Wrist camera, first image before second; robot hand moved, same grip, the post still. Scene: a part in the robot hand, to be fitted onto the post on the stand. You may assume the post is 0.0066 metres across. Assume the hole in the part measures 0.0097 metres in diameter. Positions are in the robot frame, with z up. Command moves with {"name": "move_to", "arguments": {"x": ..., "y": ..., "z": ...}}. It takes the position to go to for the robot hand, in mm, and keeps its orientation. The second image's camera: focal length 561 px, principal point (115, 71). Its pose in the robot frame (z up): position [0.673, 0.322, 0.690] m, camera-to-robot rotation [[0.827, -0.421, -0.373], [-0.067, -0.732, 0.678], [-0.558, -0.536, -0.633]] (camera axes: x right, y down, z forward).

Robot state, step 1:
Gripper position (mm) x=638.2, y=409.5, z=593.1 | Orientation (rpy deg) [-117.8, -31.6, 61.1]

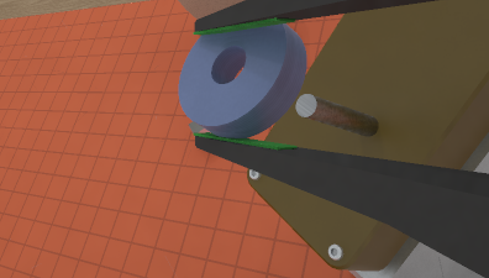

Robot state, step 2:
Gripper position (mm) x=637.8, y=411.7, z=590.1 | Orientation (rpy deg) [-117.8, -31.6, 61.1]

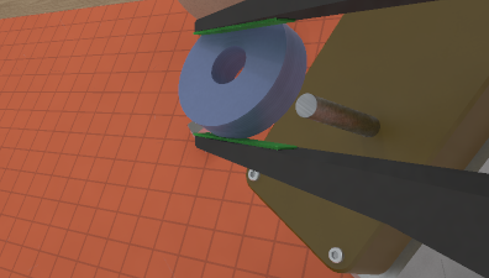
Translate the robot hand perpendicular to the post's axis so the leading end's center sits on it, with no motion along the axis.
{"name": "move_to", "arguments": {"x": 633.4, "y": 414.8, "z": 589.1}}
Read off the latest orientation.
[-117.8, -31.6, 61.1]
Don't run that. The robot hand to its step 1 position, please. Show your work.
Now at x=637.8, y=411.7, z=590.1
Move by x=0.4, y=-2.2, z=3.0
x: 637.8 + 0.4 = 638.2
y: 411.7 - 2.2 = 409.5
z: 590.1 + 3.0 = 593.1
=> {"name": "move_to", "arguments": {"x": 638.2, "y": 409.5, "z": 593.1}}
